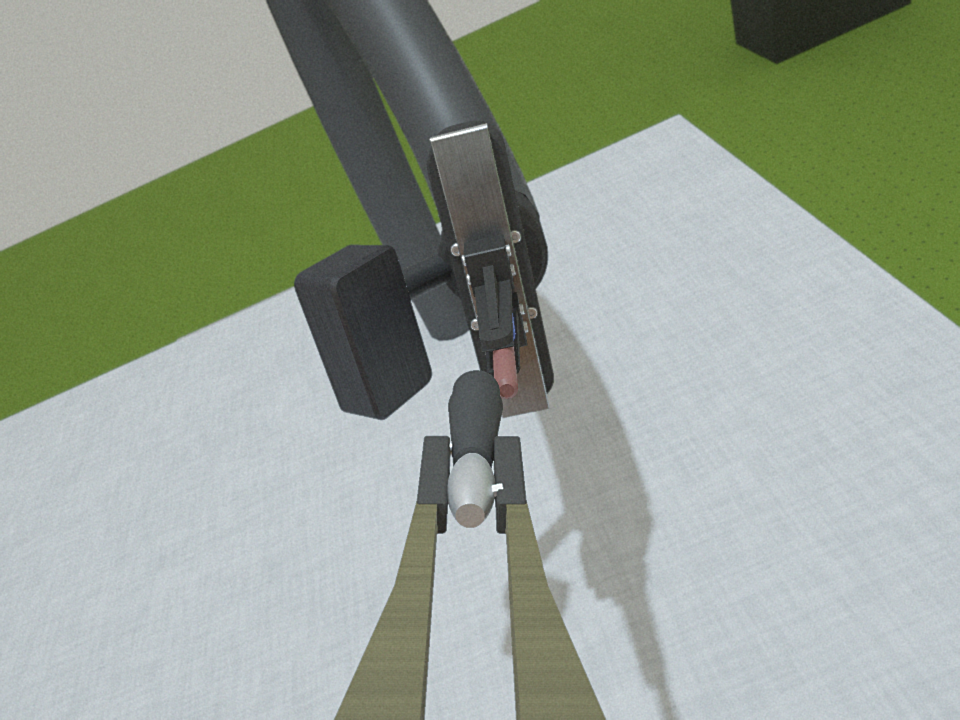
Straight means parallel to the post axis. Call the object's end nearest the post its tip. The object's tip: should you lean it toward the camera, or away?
toward

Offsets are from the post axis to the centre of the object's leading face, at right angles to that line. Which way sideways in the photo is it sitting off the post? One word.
left

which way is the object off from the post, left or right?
left

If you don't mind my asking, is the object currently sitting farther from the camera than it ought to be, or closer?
closer

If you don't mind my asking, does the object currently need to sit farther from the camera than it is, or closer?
farther

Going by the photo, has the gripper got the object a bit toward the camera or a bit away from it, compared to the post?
A bit toward the camera, 0.9 mm.
